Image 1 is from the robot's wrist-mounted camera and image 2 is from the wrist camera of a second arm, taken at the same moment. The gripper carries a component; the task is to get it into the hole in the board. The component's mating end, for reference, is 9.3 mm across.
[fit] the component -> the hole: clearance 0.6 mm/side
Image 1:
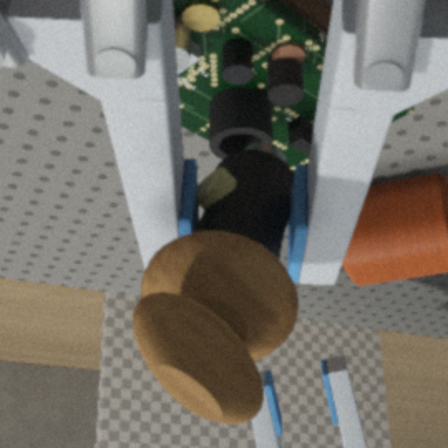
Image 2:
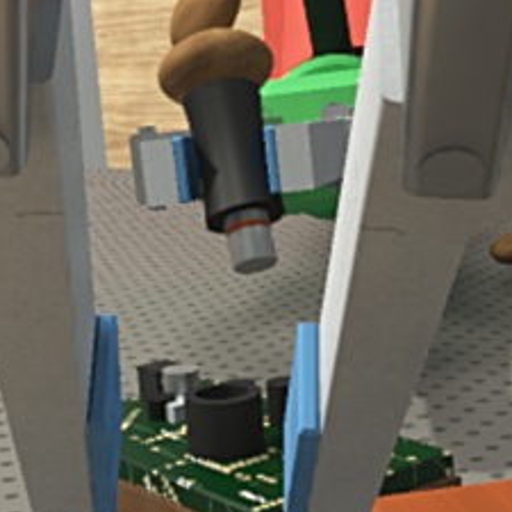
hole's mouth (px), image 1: [241, 145]
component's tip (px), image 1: [264, 161]
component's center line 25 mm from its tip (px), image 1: [240, 232]
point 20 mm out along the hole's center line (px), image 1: [243, 221]
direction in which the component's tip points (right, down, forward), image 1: [0.16, -0.57, 0.81]
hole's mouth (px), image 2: [222, 392]
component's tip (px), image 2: [255, 265]
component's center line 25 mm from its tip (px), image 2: [232, 151]
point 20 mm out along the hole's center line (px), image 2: [214, 288]
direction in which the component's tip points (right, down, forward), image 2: [0.19, 0.96, -0.20]
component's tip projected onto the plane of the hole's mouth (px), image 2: [261, 359]
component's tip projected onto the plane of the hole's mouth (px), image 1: [260, 81]
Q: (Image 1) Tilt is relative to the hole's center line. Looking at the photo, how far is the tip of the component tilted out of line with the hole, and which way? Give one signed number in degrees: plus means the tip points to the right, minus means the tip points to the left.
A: 11°
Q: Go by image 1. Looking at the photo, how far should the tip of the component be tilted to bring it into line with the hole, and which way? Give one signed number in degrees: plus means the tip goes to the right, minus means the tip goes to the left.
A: -11°
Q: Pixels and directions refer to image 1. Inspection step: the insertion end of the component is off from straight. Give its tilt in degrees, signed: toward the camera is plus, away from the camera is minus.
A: -29°
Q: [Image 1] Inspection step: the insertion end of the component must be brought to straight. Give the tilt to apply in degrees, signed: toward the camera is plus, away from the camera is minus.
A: 29°
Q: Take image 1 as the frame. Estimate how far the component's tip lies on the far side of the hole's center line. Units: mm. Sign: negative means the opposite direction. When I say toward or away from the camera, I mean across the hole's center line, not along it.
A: -24.1
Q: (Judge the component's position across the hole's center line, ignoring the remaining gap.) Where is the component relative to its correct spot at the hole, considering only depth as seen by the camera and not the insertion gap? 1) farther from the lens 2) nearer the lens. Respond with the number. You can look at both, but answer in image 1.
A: 2
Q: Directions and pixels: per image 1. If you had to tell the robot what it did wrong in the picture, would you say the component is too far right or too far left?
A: I'd say it's too far right.
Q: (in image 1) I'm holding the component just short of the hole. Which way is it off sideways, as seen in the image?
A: Right.
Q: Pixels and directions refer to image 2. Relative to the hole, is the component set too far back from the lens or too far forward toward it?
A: Too far back from the lens, 23.1 mm.
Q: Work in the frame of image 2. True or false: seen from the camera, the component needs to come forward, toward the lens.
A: True
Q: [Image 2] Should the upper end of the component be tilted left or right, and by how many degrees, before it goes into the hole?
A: Right, 7 degrees
